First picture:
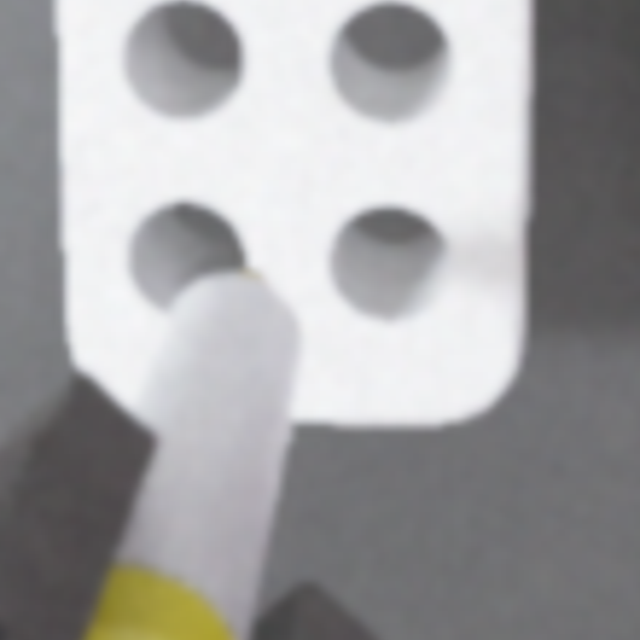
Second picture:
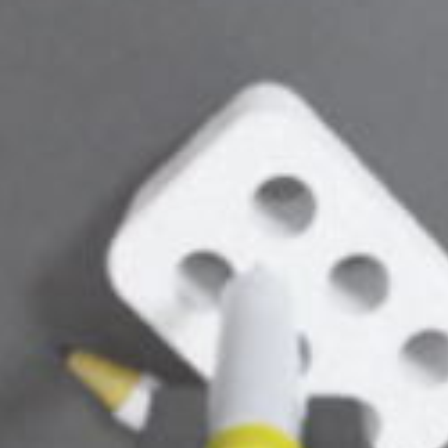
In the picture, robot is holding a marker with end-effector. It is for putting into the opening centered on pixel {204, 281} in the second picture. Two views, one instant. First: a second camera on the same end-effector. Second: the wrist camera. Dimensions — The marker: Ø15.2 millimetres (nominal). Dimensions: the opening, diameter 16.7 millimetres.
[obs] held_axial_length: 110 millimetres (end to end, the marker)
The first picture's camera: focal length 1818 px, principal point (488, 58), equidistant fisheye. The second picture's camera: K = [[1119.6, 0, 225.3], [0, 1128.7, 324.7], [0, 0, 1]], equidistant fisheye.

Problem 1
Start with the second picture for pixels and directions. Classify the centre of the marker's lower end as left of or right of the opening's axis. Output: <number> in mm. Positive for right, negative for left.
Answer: 12.4
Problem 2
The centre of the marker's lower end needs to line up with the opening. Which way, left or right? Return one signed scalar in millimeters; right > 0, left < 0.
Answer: -12.4
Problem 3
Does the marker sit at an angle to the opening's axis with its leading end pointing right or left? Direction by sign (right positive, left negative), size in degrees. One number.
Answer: 0
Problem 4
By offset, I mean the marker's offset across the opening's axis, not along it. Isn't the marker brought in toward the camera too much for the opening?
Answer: Yes
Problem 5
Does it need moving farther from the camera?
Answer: Yes.
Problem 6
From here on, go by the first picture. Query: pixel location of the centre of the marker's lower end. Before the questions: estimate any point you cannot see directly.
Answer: (258, 272)
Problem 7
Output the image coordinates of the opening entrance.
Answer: (389, 263)
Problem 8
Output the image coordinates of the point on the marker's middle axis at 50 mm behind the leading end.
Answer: (211, 417)
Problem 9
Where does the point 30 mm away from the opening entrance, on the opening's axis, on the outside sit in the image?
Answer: (383, 335)
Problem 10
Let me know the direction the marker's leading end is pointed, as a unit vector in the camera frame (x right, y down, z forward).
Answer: [-0.03, -0.17, 0.99]
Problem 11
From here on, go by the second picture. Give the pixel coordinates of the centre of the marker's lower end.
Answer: (258, 265)
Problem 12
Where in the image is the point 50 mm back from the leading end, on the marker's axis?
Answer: (256, 344)
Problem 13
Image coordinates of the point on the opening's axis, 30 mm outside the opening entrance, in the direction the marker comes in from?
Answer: (196, 323)
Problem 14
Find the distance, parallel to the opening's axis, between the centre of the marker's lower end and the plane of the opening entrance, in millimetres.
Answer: Can't tell exactly at this size: about 0 to 28 mm. A closer look would settle it.
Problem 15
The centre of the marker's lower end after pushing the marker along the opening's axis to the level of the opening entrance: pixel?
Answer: (259, 246)
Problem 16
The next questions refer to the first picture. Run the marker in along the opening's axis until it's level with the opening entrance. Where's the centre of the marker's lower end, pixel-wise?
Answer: (268, 240)
